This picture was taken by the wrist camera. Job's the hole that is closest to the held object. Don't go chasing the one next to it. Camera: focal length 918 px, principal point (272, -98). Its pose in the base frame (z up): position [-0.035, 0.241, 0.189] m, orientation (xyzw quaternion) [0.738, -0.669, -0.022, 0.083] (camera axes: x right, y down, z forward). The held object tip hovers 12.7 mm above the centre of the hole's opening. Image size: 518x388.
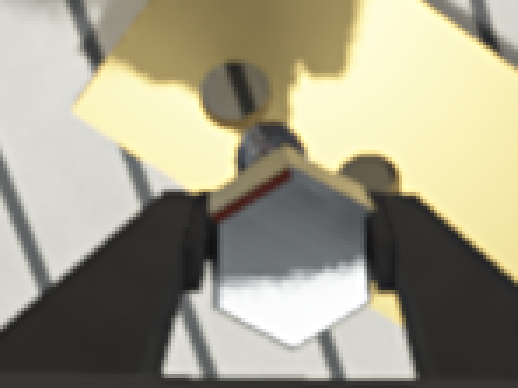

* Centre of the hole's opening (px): (235, 96)
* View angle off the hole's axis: 21°
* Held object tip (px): (270, 156)
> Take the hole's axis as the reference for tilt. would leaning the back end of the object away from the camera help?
yes
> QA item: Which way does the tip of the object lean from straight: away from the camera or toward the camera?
The tip leans 8° away from the camera.
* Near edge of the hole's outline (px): (230, 61)
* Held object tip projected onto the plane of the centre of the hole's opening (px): (265, 125)
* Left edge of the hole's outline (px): (198, 102)
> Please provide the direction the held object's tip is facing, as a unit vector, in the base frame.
[-0.13, -0.03, -0.99]
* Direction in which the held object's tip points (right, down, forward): [-0.06, -0.02, 1.00]
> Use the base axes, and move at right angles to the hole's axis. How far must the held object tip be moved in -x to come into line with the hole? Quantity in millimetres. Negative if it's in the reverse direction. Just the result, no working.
-4.8
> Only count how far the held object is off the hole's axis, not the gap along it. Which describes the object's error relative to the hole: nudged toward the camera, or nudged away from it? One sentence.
It's nudged away from the camera.
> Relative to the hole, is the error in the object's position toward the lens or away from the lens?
Away from the lens
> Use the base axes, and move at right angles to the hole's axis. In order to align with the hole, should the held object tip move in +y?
Yes
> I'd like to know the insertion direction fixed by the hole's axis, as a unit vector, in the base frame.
[0.00, 0.00, -1.00]
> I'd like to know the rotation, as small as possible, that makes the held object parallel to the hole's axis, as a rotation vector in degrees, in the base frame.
[2, -8, 0]
